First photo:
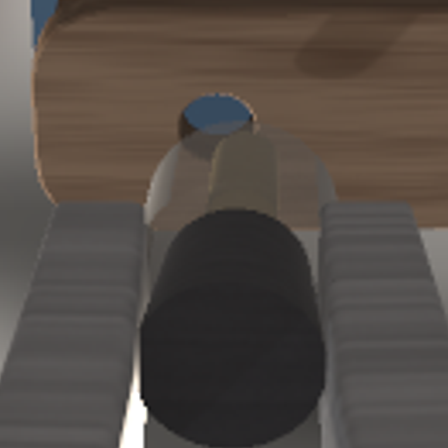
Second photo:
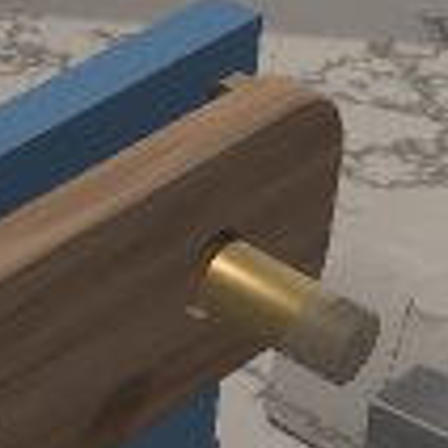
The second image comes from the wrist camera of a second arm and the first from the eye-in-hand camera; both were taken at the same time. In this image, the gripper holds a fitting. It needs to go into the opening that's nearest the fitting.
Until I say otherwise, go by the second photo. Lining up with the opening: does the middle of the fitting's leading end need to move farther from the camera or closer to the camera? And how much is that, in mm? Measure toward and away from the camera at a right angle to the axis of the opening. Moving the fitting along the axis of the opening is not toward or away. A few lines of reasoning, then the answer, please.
The second photo: tip at (221, 275), opening at (213, 273)
The first photo: tip at (246, 160), opening at (217, 128)
Let g be the gap along the axis, d the offset away from the second photo's camera, and s the offset downward in the second photo
s ≈ -0.1 mm
In the second photo it looks 0.6 mm out along the axis: 0.88 g + 0.48 d = 0.6
In the first photo it looks 2.9 mm across the axis (right is positive): -0.82 d + 0.57 s = 2.9
Solving: g = 2.6 mm, d = -3.6 mm
Answer: 3.6 mm farther
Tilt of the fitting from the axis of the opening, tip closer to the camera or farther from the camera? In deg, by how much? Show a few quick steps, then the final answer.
If it were straight, the fitting would be seen about 61° from end-on
It's seen about 67° from end-on
Its back end leans 67 - 61 = 6° farther from the camera, so its tip points closer to the camera
Answer: 6° closer
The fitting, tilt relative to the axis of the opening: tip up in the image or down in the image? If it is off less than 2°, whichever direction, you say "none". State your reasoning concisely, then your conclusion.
Tip at (221, 275)
10 mm back along its center line: (317, 329)
If it were straight, that would be at (317, 319)
The difference has a component of 8.5 px down in the image
At about 12.27 px/mm, that's 8.5 / 12.27 = 0.7 mm
Its back end leans asin(0.7 / 10) = 4° that way, so its tip points up in the image
Answer: Up
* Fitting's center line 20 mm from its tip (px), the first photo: (238, 252)
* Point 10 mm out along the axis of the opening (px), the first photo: (216, 180)
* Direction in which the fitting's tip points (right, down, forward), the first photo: [0.06, -0.25, 0.96]
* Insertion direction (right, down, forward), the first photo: [0.02, -0.36, 0.93]
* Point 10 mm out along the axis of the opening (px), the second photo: (308, 316)
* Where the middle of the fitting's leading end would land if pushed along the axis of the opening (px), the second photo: (195, 263)
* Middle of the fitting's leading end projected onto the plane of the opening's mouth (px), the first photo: (245, 147)
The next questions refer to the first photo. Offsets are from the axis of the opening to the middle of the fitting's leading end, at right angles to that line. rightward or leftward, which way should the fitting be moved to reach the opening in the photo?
leftward
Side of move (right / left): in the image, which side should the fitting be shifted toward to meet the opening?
Left
